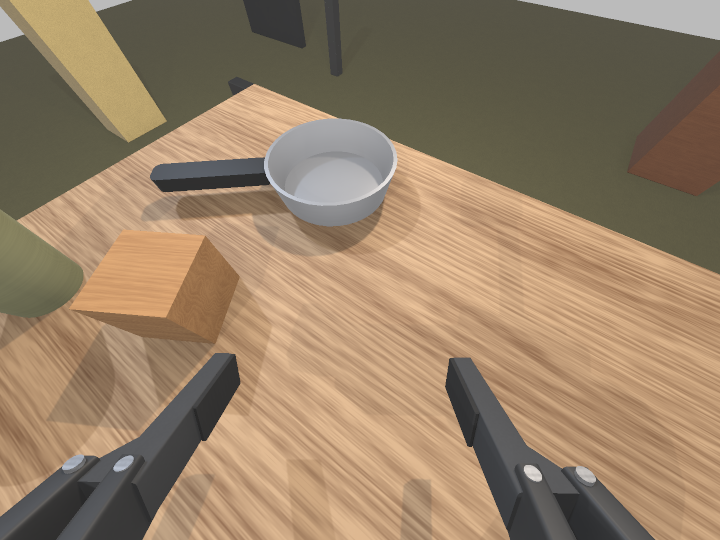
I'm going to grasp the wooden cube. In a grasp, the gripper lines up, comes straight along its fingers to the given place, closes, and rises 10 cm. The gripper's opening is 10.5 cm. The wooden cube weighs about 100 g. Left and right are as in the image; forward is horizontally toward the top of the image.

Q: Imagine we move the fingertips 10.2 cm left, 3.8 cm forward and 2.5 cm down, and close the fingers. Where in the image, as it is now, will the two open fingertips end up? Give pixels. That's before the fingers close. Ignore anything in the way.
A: [113, 315] and [270, 317]

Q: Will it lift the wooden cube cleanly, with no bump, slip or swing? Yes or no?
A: Yes

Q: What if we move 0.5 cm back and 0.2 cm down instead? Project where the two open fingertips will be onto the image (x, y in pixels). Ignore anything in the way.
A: [237, 380] and [447, 384]

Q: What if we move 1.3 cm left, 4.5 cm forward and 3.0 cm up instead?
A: [209, 261] and [422, 264]
